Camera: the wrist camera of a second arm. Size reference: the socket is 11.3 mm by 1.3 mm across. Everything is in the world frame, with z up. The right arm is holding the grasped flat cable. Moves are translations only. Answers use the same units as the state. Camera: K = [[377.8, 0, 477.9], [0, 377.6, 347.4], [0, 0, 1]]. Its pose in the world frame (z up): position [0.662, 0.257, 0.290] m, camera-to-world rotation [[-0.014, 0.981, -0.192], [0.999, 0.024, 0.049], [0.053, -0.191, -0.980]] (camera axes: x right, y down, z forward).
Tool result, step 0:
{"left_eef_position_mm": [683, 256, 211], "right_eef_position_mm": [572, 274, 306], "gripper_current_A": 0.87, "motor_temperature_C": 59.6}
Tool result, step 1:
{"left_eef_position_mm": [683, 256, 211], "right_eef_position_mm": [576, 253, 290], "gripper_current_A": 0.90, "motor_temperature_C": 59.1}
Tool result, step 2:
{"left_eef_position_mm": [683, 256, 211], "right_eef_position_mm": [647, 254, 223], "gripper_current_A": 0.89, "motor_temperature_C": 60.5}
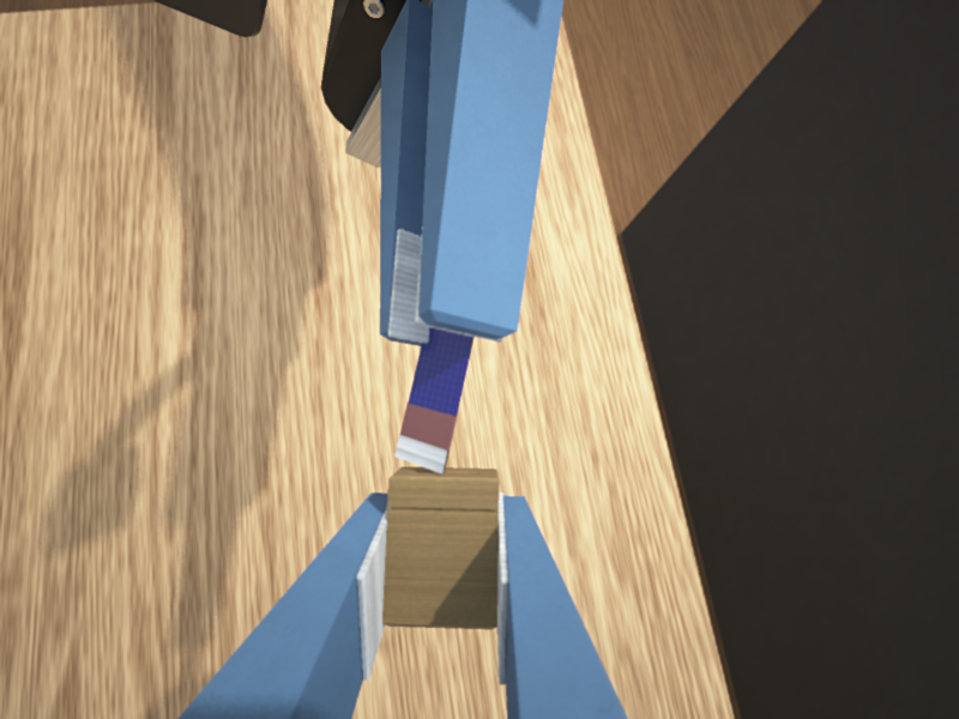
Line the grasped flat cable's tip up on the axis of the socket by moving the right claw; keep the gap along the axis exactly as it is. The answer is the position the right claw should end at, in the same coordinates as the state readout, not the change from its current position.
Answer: [647, 259, 223]
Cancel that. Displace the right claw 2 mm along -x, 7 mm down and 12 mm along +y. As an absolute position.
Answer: [645, 266, 216]
